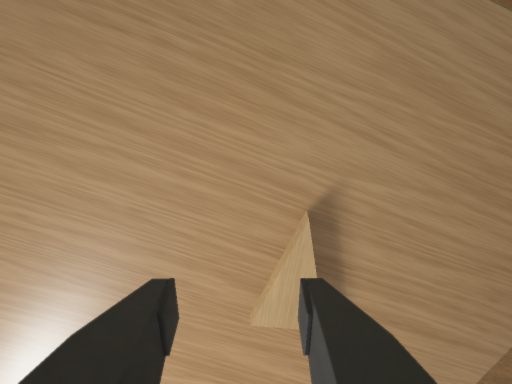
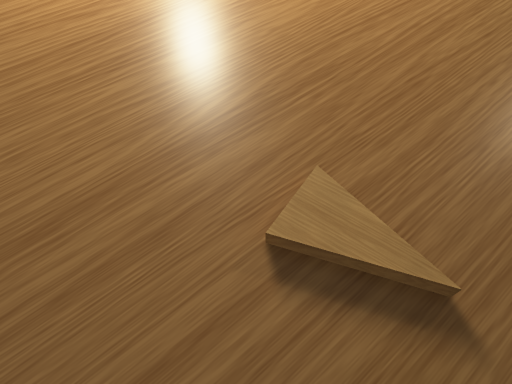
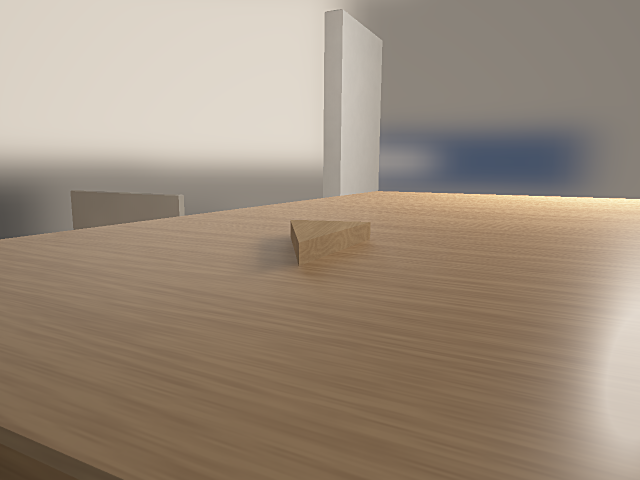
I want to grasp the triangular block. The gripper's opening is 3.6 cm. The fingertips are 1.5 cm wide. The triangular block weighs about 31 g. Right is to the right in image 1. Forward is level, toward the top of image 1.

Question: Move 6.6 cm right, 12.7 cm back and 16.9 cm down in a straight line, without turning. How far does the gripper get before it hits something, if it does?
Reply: About 19.7 cm
